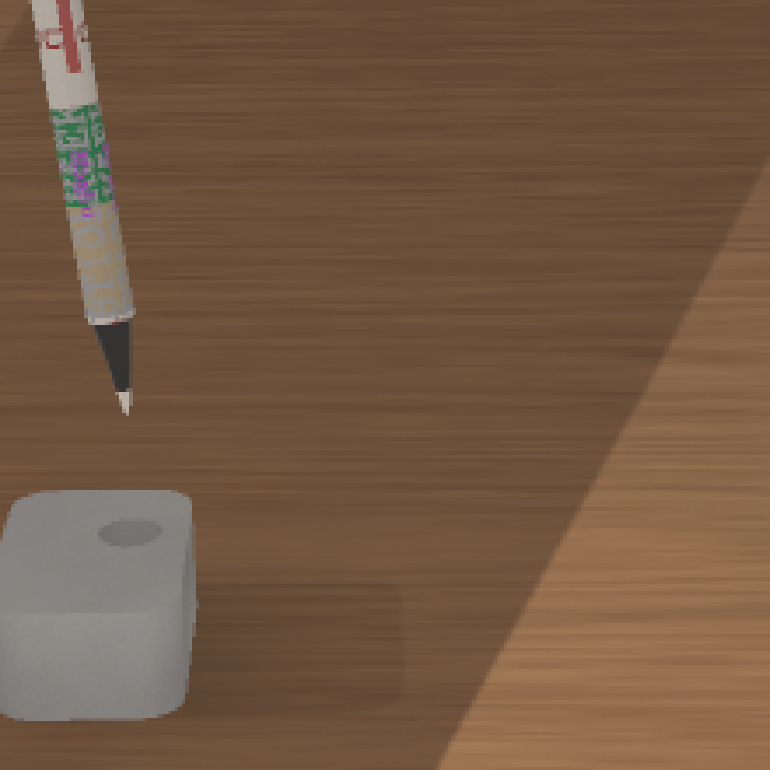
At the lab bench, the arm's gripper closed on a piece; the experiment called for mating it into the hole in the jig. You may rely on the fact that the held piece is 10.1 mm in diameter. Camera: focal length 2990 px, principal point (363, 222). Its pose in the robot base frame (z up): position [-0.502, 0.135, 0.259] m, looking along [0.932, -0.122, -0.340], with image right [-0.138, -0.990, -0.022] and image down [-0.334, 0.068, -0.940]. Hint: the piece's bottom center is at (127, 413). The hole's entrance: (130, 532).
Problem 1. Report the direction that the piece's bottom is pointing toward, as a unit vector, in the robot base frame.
[-0.11, -0.11, -0.99]
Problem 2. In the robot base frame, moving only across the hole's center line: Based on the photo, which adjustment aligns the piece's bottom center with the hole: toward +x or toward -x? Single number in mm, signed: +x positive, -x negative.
1.7
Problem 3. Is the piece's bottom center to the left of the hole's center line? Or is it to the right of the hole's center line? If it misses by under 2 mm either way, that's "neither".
neither
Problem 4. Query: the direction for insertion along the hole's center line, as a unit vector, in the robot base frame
[0.00, 0.00, -1.00]
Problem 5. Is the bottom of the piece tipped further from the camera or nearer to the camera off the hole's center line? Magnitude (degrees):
Nearer, 6 deg
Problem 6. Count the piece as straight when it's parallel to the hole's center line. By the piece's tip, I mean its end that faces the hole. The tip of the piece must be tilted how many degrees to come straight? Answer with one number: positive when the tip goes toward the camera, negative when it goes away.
-6°
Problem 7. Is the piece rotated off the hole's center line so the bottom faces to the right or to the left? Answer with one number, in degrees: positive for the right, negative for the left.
6
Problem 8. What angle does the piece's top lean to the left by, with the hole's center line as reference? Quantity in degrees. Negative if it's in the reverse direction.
6
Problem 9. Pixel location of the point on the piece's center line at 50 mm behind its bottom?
(88, 185)
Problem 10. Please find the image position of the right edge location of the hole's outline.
(162, 530)
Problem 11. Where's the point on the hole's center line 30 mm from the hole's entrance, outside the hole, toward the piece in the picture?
(123, 404)
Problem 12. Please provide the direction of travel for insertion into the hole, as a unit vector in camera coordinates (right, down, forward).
[0.02, 0.94, 0.34]
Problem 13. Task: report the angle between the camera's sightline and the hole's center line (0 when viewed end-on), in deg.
64 deg
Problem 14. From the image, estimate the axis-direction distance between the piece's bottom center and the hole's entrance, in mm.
28.5 mm
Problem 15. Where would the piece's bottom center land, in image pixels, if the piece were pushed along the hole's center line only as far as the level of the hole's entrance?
(134, 536)
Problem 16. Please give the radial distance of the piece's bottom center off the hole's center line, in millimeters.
1.9 mm
